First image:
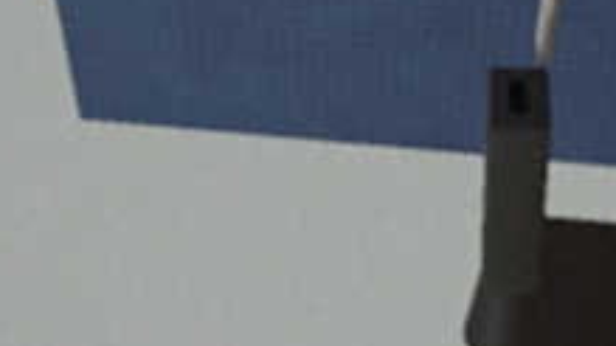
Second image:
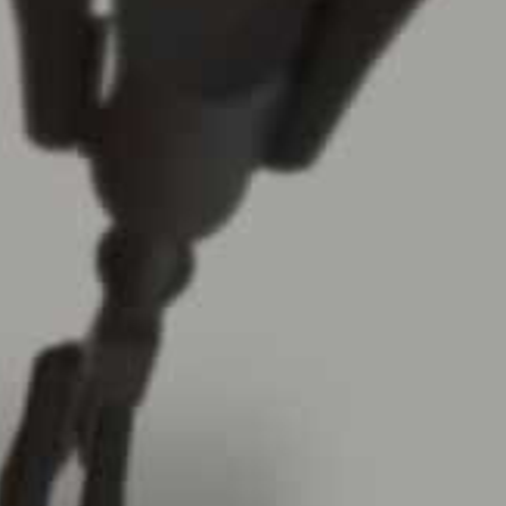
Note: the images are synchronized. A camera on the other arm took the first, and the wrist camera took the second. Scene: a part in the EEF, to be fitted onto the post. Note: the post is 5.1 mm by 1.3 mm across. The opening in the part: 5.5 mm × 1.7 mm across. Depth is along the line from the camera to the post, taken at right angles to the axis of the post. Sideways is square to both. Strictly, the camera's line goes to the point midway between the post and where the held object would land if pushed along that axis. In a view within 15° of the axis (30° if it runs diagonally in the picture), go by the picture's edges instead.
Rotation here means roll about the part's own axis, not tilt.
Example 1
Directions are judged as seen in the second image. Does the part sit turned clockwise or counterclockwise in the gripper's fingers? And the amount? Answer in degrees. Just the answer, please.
0°
